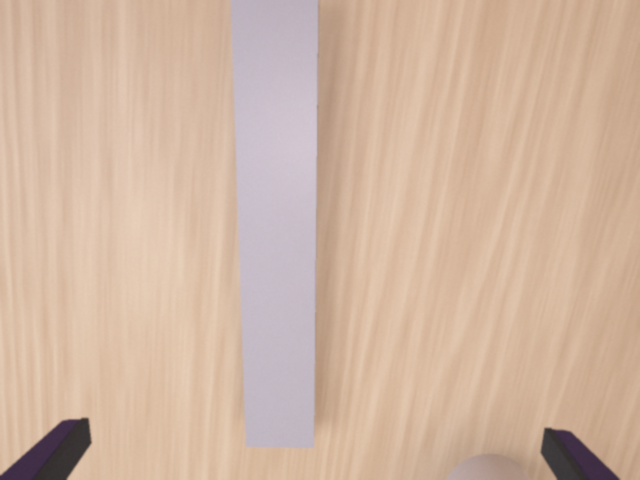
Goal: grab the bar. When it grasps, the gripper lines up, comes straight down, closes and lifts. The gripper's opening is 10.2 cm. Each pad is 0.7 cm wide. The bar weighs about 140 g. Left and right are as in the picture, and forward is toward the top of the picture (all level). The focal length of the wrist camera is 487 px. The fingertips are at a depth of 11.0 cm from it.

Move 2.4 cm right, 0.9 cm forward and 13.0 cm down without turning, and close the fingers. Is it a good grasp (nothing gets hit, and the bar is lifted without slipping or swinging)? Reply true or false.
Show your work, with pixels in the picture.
Open fingertips: (263, 238) and (477, 243)
Their height above the table: 0.8 cm
Way in: a finger hits the bar at (257, 252).
Answer: false

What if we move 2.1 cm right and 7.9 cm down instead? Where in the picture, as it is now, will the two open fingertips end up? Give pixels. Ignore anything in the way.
(239, 297) and (505, 302)

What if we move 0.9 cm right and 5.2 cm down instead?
(192, 328) and (501, 335)
